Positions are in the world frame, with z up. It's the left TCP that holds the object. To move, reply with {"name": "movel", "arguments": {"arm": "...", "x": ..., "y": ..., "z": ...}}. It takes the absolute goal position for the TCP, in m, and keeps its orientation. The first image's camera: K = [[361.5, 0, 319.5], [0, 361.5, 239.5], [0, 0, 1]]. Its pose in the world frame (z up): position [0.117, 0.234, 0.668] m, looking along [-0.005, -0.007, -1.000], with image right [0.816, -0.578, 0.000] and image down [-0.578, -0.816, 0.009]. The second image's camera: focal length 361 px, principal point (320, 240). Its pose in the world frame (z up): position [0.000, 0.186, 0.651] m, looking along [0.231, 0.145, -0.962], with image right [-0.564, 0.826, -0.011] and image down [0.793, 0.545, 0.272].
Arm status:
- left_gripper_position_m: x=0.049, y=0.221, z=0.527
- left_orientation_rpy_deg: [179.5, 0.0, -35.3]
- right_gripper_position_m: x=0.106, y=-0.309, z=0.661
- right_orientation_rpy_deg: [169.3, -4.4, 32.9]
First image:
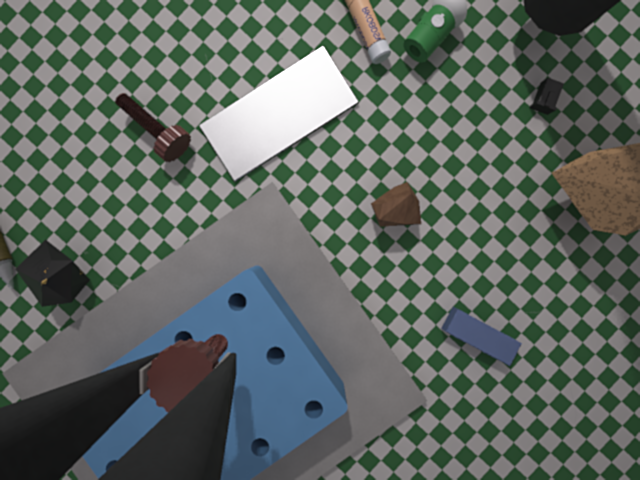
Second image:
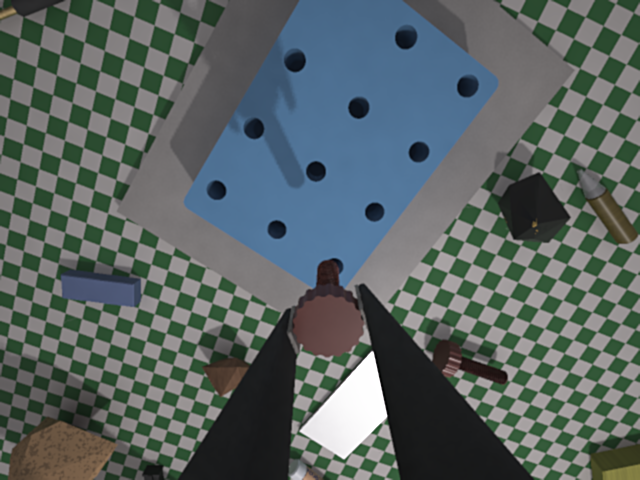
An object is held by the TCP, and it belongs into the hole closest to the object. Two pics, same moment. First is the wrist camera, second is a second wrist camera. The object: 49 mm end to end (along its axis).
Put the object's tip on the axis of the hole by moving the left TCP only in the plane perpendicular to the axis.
{"name": "movel", "arguments": {"arm": "left", "x": 0.057, "y": 0.232, "z": 0.527}}
